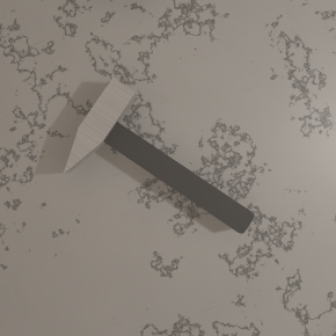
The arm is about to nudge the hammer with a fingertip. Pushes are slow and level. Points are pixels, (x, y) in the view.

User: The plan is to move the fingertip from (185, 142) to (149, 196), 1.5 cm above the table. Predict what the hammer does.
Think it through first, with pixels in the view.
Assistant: In the view, it goes mostly down.
The center of mass is at (109, 126).
The push's line passes right of the center of mass.
Pushing down, right of the center of mass, turns it clockwise.
Answer: It slides, and turns clockwise by about 35° (seen from above).
